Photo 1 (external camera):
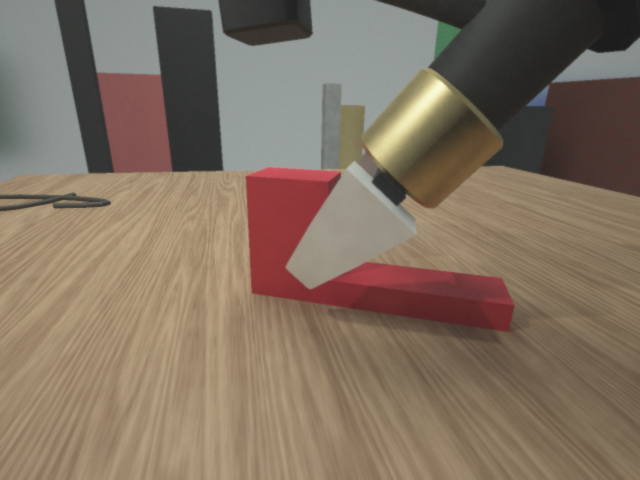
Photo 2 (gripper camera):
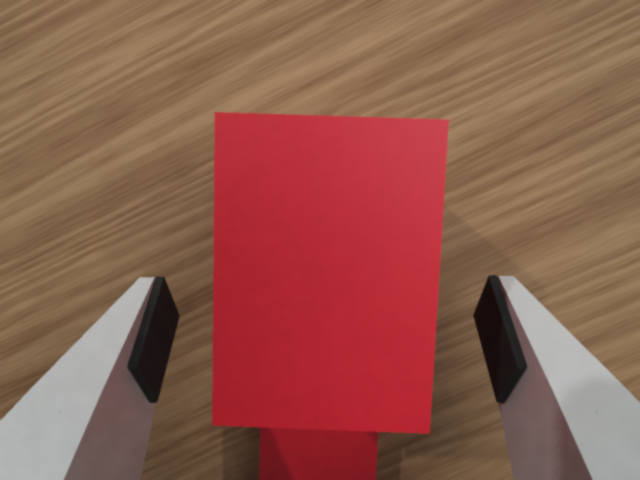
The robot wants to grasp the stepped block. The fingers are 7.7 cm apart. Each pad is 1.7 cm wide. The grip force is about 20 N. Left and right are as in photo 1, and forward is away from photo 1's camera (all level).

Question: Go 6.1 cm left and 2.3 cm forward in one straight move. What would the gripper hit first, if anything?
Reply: The stepped block
